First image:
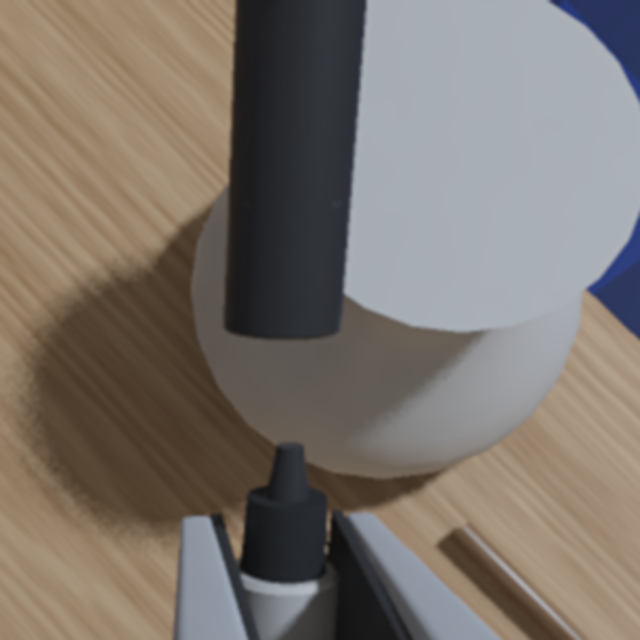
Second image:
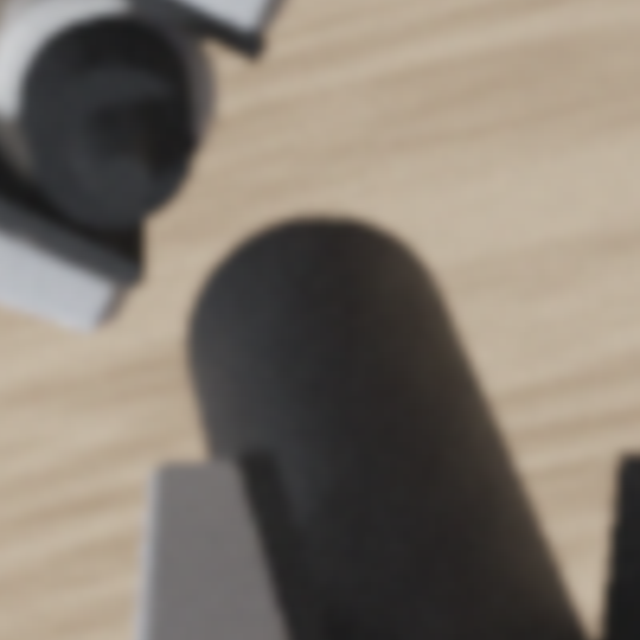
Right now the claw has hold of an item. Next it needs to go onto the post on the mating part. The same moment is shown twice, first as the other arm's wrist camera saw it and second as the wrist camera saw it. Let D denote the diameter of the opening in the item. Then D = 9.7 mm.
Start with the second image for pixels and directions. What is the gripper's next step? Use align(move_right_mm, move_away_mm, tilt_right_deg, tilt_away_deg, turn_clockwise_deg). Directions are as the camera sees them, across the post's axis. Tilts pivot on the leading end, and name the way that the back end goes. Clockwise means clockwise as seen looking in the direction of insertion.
align(-6.8, -6.3, 0, 0, 0)
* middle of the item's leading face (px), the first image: (281,330)
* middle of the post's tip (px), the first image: (290,445)
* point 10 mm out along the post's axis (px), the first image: (296,343)
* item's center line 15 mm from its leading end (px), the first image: (290,174)
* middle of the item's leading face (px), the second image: (315,337)
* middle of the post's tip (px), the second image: (121,183)
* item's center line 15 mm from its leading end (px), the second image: (357,467)
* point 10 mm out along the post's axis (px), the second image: (136,255)
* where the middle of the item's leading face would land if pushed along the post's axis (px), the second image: (291,264)
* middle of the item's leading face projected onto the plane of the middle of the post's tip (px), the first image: (276,423)
